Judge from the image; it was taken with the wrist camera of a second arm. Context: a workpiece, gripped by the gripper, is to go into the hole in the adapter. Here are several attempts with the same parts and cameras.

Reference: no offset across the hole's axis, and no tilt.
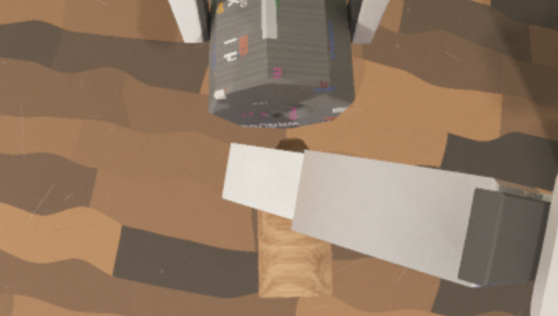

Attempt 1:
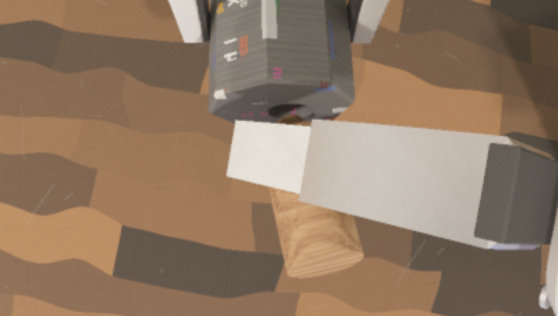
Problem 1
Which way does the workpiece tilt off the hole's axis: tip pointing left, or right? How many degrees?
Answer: Left, 11°
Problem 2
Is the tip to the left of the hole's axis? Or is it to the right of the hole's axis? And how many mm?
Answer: Left, 0.4 mm
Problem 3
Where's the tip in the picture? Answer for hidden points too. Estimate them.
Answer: (289, 121)
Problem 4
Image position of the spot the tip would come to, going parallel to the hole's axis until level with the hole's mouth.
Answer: (289, 111)
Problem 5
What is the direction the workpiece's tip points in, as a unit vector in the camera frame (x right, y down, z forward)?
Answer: [-0.19, -0.89, 0.42]

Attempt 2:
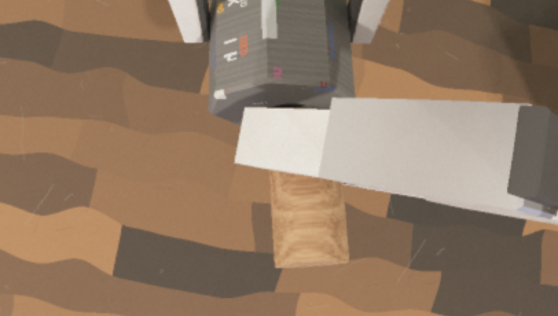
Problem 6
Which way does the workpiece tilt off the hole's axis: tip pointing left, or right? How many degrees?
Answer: Left, 2°
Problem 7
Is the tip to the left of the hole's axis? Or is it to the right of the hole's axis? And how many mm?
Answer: Right, 3.6 mm
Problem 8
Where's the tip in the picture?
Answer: (300, 111)
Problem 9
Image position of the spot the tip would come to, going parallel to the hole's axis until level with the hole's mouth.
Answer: (300, 109)
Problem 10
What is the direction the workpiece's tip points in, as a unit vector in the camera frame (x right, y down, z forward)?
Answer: [-0.06, -0.97, 0.22]

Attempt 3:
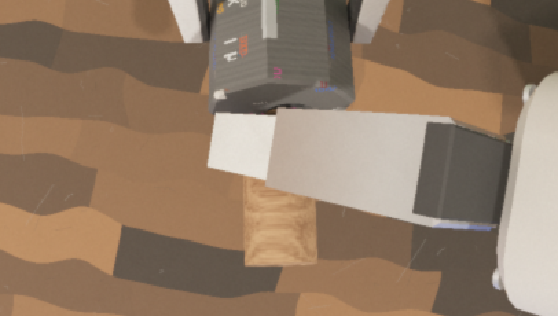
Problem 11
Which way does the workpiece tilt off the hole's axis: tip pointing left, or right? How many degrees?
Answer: 0°
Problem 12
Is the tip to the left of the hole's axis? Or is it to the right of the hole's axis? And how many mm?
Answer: Left, 4.9 mm
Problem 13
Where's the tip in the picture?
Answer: (277, 112)
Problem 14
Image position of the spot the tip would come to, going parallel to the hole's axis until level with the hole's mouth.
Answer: (277, 112)
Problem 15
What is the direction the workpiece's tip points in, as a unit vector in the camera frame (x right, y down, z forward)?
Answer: [-0.02, -0.98, 0.19]

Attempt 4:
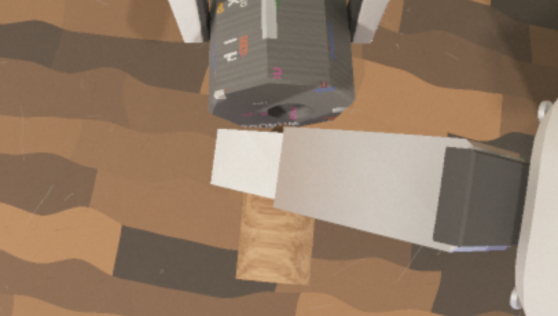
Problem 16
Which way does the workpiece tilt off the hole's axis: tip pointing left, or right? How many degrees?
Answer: Right, 7°
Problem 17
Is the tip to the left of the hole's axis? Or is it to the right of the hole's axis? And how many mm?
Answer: Left, 1.7 mm
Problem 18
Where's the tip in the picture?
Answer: (286, 127)
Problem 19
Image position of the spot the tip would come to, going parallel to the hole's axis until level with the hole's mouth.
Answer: (285, 110)
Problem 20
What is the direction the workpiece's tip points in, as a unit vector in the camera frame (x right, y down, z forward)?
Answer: [0.09, -0.98, 0.17]

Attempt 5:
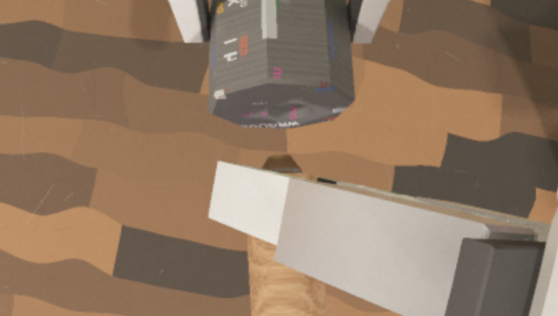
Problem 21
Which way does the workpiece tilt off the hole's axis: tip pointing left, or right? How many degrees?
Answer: Left, 2°
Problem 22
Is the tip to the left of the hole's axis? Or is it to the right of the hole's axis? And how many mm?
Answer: Left, 4.5 mm
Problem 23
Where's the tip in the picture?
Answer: (279, 157)
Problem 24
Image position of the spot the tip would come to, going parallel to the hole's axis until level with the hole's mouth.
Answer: (278, 108)
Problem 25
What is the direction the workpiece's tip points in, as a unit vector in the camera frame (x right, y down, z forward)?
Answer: [-0.06, -0.97, 0.22]

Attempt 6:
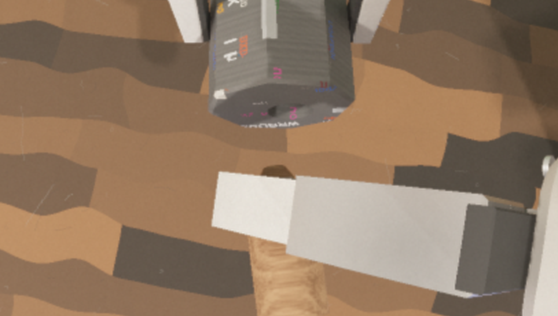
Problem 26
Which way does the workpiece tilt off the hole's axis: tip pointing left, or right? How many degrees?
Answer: Left, 6°
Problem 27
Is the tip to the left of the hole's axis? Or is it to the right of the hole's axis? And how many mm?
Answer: Left, 6.6 mm
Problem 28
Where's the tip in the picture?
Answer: (274, 168)
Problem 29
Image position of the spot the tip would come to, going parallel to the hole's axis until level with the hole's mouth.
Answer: (272, 117)
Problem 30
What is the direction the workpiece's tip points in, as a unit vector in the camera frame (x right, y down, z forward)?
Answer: [-0.13, -0.97, 0.22]

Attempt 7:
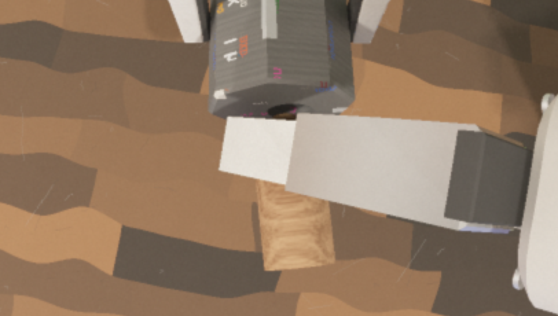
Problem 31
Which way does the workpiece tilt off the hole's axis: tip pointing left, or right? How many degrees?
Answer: Left, 4°
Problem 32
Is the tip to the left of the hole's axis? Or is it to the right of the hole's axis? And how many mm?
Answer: Left, 2.5 mm
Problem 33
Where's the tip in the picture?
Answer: (283, 116)
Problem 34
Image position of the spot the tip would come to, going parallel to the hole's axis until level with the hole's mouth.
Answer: (283, 113)
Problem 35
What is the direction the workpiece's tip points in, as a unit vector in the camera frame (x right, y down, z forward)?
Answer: [-0.10, -0.99, 0.13]
